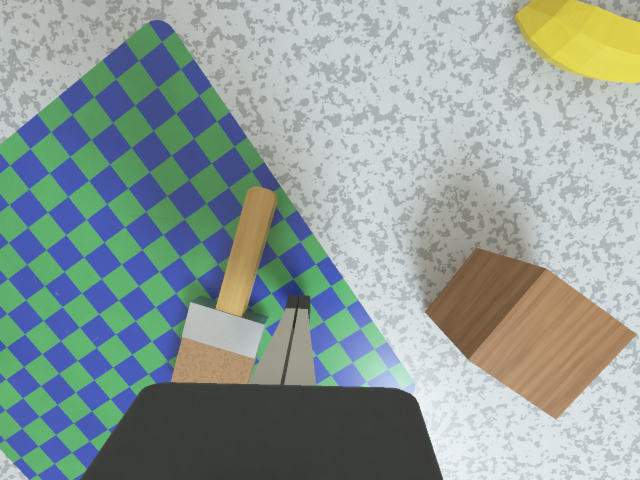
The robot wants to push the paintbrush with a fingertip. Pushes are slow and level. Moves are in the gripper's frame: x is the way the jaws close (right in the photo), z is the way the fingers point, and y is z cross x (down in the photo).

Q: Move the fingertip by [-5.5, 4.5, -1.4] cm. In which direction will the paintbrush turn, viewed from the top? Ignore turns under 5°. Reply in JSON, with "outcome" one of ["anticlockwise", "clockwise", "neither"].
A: {"outcome": "clockwise"}

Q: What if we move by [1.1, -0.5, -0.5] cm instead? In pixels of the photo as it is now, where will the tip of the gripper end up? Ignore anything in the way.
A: [315, 302]
